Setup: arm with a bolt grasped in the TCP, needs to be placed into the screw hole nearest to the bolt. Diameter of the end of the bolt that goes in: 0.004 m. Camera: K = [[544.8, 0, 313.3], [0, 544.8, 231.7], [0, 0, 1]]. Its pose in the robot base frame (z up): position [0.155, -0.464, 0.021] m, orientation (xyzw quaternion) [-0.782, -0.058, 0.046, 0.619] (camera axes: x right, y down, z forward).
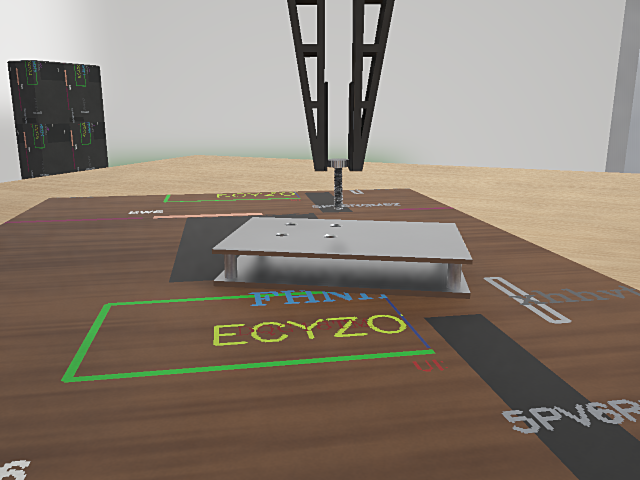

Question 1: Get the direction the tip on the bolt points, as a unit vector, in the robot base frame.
[0.01, 0.01, -1.00]
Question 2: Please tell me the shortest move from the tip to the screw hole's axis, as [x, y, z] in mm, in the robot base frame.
[-1.5, 3.4, 0.0]
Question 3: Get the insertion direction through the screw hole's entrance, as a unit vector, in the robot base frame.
[0.00, 0.00, -1.00]
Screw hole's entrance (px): [335, 225]
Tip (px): [338, 208]
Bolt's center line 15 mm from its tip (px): [338, 174]
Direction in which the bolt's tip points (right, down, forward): [0.02, 0.97, 0.24]
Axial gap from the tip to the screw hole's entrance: 9 mm
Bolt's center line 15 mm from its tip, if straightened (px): [338, 174]
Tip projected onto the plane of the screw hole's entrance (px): [338, 227]
